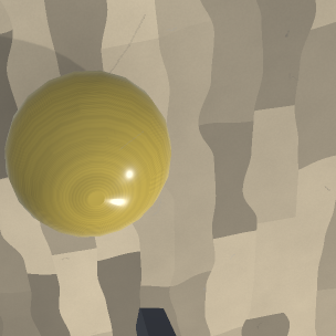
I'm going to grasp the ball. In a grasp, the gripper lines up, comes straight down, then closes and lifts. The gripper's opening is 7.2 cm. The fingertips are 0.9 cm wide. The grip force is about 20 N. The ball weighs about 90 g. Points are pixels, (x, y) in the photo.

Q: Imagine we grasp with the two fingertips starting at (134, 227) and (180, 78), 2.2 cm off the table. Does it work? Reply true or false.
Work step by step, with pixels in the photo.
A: Way in: clear.
The fingers overlap it by 2.9 cm from their tips.
They meet a corner or a slope.
That's too steep for friction to hold.
Answer: false
